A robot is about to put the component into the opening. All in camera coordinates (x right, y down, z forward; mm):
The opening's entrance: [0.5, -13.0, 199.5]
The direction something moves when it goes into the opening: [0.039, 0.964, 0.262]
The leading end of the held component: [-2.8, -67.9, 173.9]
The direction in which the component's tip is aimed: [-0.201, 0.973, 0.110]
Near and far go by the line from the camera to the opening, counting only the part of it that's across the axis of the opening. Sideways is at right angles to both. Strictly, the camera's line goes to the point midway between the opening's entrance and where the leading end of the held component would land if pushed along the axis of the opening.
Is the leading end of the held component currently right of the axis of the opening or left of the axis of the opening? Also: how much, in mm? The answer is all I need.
Left, 1.0 mm
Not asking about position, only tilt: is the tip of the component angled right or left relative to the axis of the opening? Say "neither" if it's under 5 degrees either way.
Left
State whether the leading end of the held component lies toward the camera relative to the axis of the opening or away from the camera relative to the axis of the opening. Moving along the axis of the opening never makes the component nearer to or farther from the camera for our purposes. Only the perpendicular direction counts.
Toward
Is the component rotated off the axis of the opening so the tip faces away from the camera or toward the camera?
Toward
